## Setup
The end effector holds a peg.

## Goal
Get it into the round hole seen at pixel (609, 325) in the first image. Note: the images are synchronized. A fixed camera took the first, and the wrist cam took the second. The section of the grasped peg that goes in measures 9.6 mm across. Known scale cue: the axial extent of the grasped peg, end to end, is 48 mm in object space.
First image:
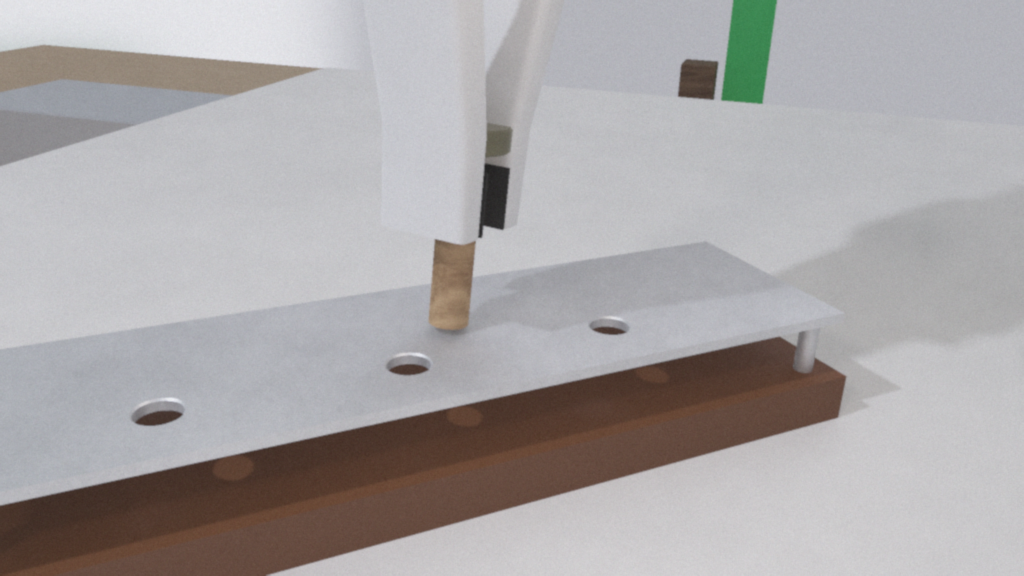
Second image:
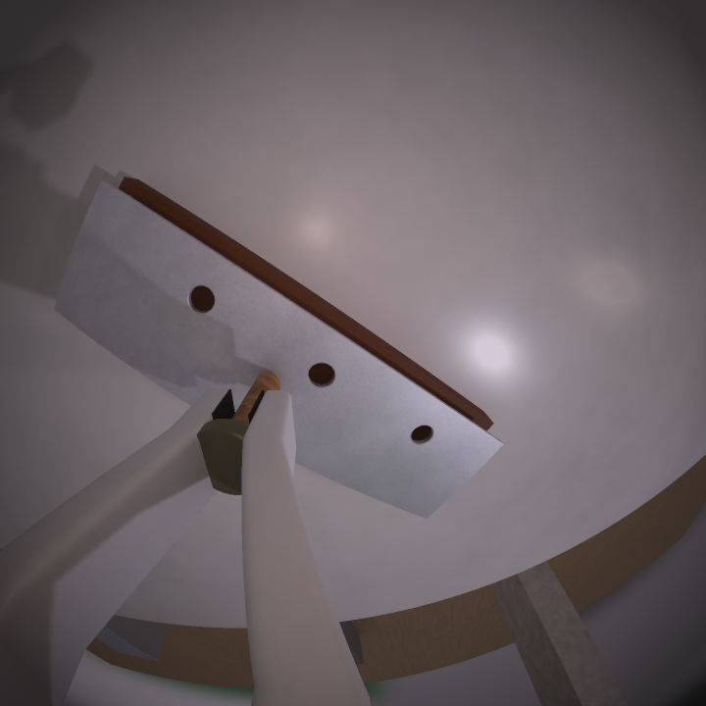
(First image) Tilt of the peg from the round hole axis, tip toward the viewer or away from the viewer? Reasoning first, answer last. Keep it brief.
If it were straight, the peg would be seen about 65° from end-on
It's seen about 69° from end-on
Its tail end leans 69 - 65 = 4° away from the viewer, so its tip points toward the viewer
So: toward

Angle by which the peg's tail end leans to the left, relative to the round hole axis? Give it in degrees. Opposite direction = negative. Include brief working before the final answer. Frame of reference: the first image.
Tip at (448, 322)
10 mm back along its center line: (451, 282)
If it were straight, that would be at (448, 283)
The difference has a component of 2.9 px to the right
At about 4.24 px/mm, that's 2.9 / 4.24 = 0.7 mm
Its tail end leans asin(0.7 / 10) = 4° that way, so its tip points to the left
So: -4

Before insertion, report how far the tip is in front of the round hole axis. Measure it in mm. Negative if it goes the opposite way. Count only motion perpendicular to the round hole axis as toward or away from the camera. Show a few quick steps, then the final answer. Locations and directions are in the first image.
The first image: tip at (448, 322), round hole at (609, 325)
The second image: tip at (268, 384), round hole at (201, 299)
Let g be the gap along the axis, d the offset away from the first image's camera, and s the offset to the right in the first image
s ≈ -39.0 mm
In the first image it looks -2.5 mm out along the axis: 0.91 g + 0.42 d + 0.04 s = -2.5
In the second image it looks -3.4 mm out along the axis: 0.39 g + 0.92 d - 0.03 s = -3.4
Solving: g = 1.6 mm, d = -5.6 mm
So: 5.6
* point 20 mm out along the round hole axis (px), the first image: (615, 248)
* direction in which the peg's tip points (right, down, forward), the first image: [-0.10, 0.95, 0.31]
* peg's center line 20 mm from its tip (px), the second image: (253, 411)
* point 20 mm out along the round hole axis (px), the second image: (179, 314)
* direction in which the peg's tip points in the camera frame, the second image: [0.00, -0.34, 0.94]
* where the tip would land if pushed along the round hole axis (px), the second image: (268, 382)
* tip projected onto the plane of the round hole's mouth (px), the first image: (448, 328)

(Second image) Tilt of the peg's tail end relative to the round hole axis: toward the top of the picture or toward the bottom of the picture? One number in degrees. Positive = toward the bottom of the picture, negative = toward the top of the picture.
-1

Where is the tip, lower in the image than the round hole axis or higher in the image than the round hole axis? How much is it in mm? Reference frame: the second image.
32.8 mm lower

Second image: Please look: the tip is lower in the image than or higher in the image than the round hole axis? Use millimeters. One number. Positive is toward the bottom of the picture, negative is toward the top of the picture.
32.8

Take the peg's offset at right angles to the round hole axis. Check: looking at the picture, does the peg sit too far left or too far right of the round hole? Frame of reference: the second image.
Too far right

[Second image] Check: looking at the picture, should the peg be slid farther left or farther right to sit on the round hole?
Farther left
